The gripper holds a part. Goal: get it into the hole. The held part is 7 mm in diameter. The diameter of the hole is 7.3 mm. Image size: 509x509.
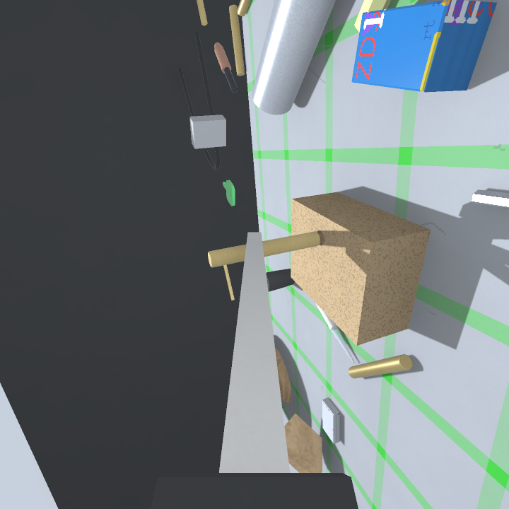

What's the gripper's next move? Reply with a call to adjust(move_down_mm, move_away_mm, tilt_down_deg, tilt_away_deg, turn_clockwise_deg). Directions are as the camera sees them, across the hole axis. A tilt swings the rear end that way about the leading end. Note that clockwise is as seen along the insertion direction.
adjust(0.1, 0.0, 0, 0, 0)
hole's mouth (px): x=320, y=237
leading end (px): x=316, y=238
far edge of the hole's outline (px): x=316, y=238
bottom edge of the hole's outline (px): x=321, y=245
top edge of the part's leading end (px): x=315, y=231
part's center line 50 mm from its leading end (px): x=213, y=258
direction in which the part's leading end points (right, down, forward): [0.94, -0.19, 0.29]
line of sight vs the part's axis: 61.0 degrees
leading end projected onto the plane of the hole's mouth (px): x=319, y=237
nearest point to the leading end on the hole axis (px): x=316, y=238
